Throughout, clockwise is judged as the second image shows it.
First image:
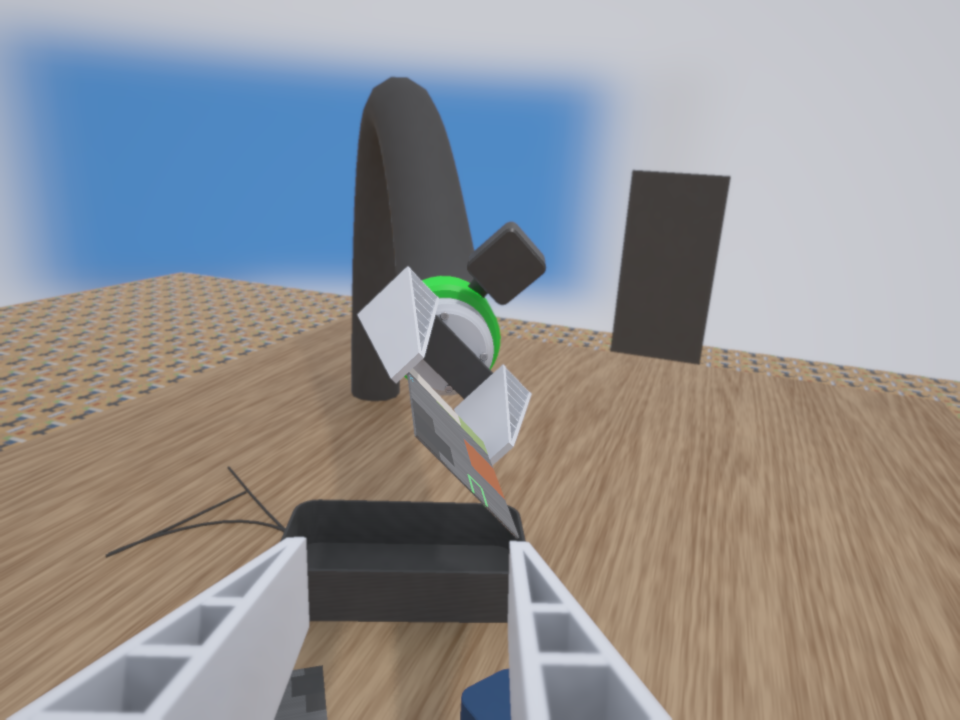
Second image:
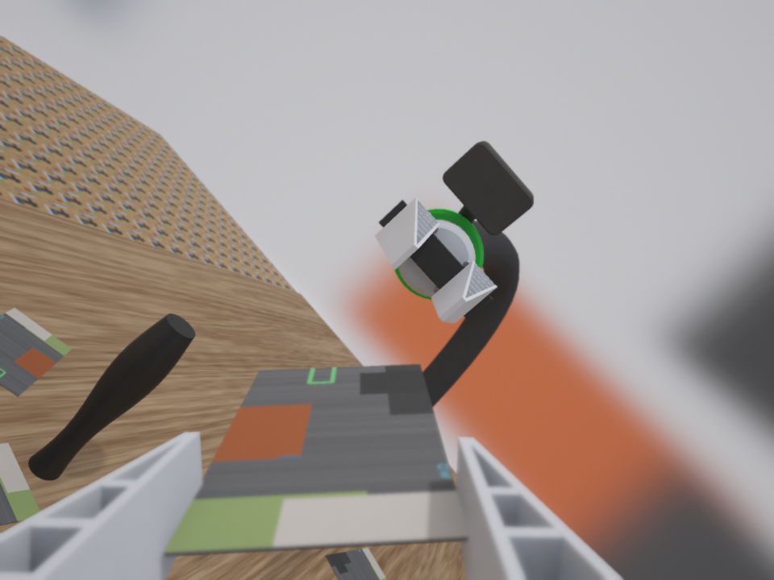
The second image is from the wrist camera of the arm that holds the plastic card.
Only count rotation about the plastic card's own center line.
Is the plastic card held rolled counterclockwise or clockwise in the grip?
Counterclockwise
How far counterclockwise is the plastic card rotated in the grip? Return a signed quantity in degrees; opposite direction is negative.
2
